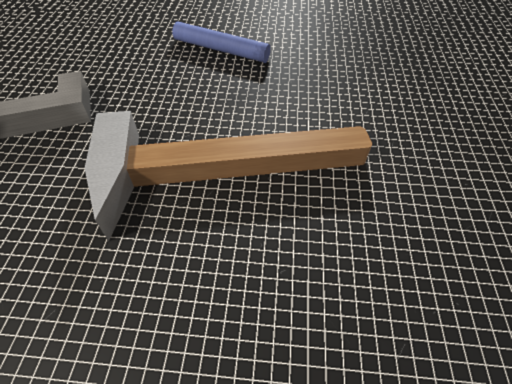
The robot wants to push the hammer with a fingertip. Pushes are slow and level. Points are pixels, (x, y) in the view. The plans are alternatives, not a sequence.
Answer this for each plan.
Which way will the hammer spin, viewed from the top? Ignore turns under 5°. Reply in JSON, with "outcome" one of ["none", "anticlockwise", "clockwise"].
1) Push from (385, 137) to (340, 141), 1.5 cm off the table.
{"outcome": "none"}
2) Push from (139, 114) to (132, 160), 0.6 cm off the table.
{"outcome": "none"}
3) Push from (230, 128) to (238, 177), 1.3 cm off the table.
{"outcome": "clockwise"}
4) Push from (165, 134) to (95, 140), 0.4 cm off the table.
{"outcome": "anticlockwise"}
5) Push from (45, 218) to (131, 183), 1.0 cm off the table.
{"outcome": "anticlockwise"}
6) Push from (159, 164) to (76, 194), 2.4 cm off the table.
{"outcome": "clockwise"}
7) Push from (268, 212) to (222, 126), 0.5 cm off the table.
{"outcome": "anticlockwise"}
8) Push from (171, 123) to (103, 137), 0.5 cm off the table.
{"outcome": "anticlockwise"}
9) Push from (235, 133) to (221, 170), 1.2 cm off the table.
{"outcome": "clockwise"}
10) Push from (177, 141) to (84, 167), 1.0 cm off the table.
{"outcome": "anticlockwise"}
